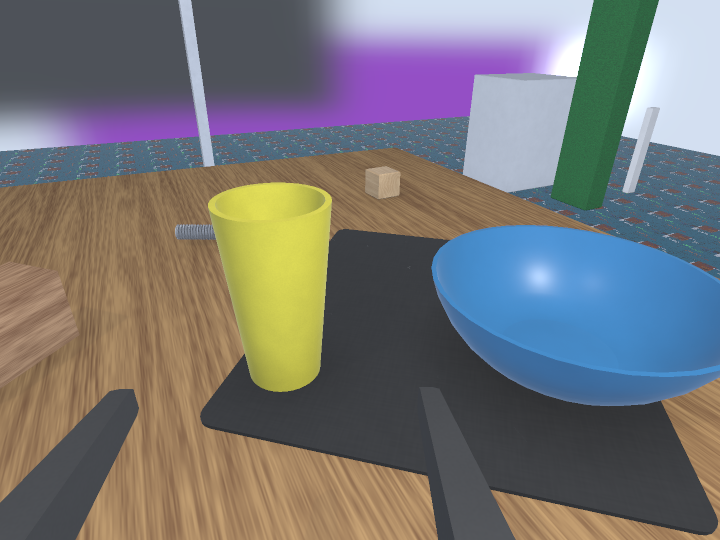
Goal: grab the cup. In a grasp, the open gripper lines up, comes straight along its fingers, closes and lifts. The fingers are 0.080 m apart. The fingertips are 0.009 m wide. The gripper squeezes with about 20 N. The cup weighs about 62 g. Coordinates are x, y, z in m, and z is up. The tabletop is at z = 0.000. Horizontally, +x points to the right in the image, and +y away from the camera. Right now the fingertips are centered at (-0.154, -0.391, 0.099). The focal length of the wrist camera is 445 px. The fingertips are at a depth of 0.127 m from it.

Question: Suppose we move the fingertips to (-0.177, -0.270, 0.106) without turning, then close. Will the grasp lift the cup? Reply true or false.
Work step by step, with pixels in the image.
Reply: Open fingertips: (194, 219) and (348, 220)
Their height above the table: 0.106 m
Way in: clear.
The fingers overlap it by 0.022 m from their tips.
Width at the pads: 0.059 m
Once gripped, the pads press on it about 20° from head-on.
Weight: about 62 g
Center of mass: (279, 293)
The pads can hold that.
Answer: true
